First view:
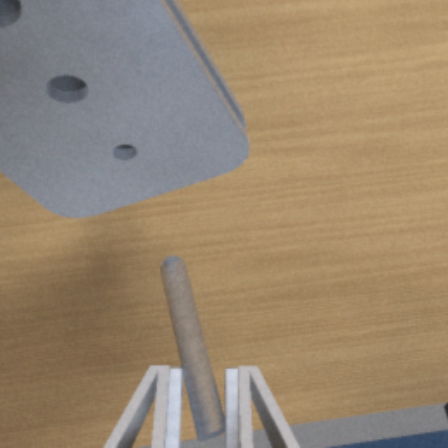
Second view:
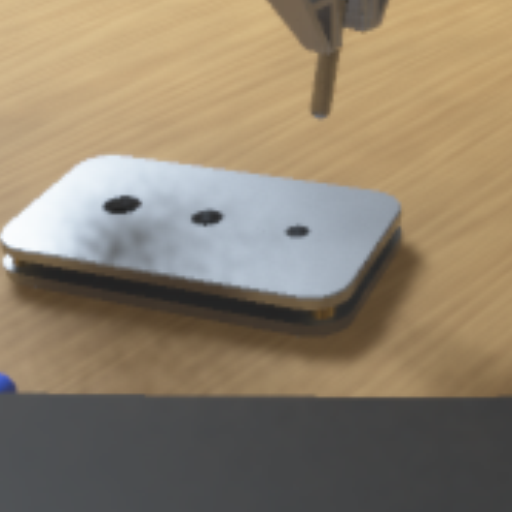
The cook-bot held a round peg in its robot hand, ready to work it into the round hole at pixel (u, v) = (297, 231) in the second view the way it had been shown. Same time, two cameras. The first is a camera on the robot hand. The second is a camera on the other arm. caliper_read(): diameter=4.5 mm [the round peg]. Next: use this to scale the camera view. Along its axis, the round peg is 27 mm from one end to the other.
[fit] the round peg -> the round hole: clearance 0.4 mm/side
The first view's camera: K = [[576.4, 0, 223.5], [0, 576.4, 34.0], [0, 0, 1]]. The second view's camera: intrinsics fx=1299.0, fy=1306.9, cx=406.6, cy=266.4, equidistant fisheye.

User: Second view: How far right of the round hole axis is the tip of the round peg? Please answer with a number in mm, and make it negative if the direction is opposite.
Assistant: 5.6

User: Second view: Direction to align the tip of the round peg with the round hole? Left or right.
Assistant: Left

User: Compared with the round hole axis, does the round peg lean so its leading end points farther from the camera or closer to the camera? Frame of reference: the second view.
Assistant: Closer

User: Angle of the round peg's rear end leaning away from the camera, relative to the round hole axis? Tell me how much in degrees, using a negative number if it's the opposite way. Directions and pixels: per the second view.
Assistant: 5

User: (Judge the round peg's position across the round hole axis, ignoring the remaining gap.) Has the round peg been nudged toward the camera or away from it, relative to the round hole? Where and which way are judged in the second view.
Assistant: Away from it
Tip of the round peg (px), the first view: [170, 257]
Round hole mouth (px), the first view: [124, 152]
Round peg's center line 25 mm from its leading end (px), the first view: [209, 419]
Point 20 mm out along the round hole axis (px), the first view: [123, 244]
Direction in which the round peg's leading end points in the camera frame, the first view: [-0.29, -0.70, 0.65]
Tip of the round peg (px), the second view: [319, 118]
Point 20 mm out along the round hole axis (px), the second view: [293, 146]
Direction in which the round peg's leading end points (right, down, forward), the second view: [-0.17, 0.90, 0.41]
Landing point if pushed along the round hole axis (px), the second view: [322, 216]
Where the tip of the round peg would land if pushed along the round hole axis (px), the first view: [165, 147]
